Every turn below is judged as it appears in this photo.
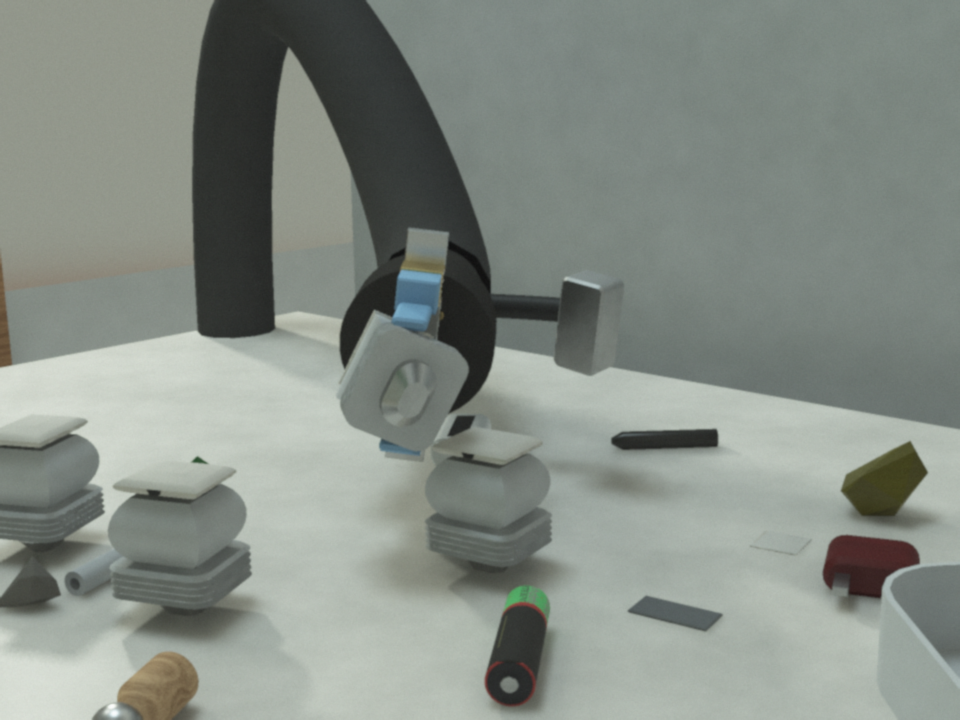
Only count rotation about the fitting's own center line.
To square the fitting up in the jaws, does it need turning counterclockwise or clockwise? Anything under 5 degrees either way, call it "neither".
counterclockwise
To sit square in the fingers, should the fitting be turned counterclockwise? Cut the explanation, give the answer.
yes
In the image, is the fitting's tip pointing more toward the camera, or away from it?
toward
